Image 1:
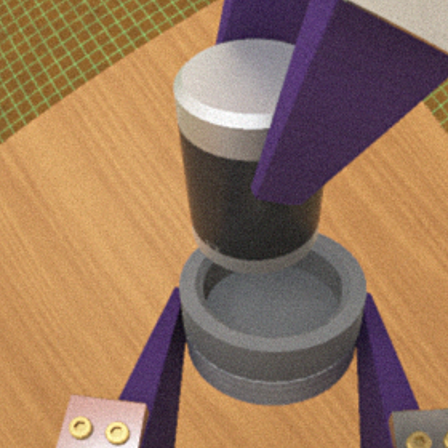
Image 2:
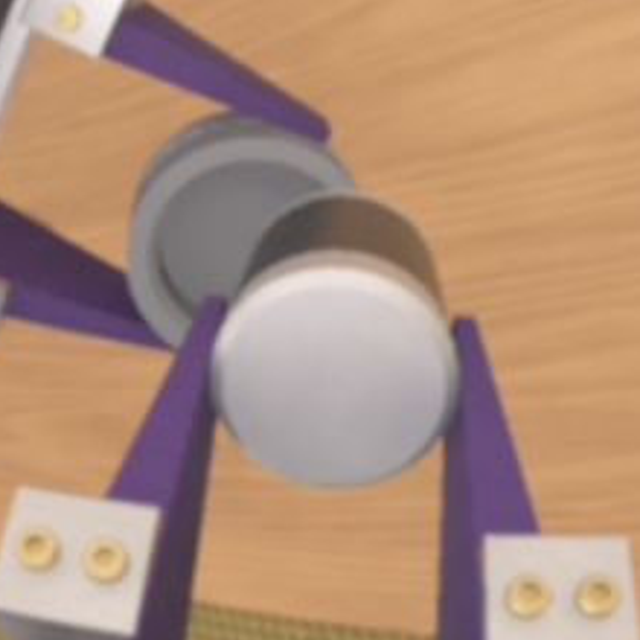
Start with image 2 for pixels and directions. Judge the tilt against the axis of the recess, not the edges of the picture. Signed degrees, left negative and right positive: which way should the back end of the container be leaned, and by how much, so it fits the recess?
+9.0°

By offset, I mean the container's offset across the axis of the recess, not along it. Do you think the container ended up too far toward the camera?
No

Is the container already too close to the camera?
No

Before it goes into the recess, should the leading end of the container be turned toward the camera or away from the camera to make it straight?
toward

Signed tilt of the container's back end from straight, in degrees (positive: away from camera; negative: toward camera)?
-7.7°

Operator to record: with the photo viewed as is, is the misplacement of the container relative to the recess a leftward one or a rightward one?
Rightward

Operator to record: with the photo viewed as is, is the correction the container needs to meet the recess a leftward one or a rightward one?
Leftward

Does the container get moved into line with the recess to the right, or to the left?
left
